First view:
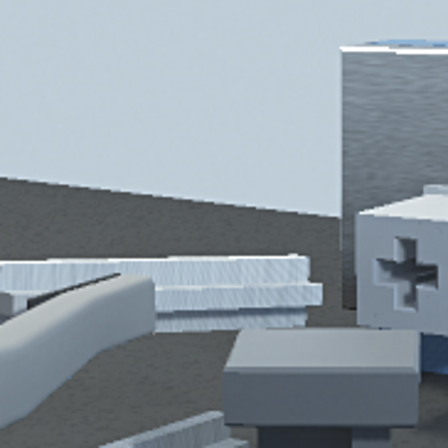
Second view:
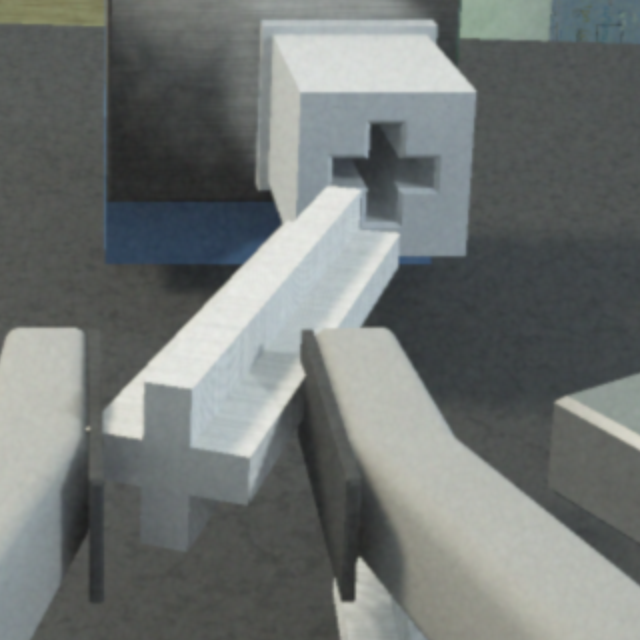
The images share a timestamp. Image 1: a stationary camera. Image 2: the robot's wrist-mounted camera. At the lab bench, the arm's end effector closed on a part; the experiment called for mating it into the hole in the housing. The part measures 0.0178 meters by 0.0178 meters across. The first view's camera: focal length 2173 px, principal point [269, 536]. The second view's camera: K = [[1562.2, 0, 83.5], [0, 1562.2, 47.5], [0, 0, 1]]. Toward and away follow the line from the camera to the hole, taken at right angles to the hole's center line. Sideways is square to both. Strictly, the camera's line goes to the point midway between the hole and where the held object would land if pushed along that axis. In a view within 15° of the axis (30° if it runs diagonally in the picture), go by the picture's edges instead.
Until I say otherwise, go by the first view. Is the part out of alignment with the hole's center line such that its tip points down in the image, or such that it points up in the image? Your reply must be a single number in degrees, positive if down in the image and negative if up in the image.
12
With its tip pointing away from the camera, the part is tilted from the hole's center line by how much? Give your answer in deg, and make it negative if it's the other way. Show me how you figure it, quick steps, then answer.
If it were straight, the part would be seen about 34° from end-on
It's seen about 53° from end-on
Its rear end leans 53 - 34 = 19° away from the camera, so its tip points toward the camera
Answer: -19
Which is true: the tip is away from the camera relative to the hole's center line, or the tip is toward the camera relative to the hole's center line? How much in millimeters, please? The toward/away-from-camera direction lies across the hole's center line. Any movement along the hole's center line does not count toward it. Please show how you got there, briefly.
The first view: tip at [301, 290], hole at [405, 274]
The second view: tip at [341, 243], hole at [384, 174]
Let g be the gap along the axis, d the offset away from the first view's camera, and s the offset downward in the first view
s ≈ -4.0 mm
In the first view it looks 26.9 mm out along the axis: 0.52 g + 0.85 d + 0.01 s = 26.9
In the second view it looks -11.0 mm across the axis (right is positive): -0.98 d - 0.19 s = -11.0
Solving: g = 32.2 mm, d = 12.0 mm
Answer: 12.0 mm away
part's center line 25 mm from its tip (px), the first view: [222, 293]
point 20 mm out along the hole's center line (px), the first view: [367, 286]
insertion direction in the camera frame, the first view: [0.55, -0.25, 0.80]
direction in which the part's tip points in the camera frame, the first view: [0.81, -0.09, 0.58]
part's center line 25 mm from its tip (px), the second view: [306, 288]
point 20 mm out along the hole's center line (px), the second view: [406, 214]
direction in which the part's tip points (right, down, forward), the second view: [0.35, -0.14, 0.92]
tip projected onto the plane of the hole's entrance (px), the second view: [312, 176]
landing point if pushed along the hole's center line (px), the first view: [364, 271]
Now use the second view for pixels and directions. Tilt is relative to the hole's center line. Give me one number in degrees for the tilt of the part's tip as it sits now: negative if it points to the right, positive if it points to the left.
-16°
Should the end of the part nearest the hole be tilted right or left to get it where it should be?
left
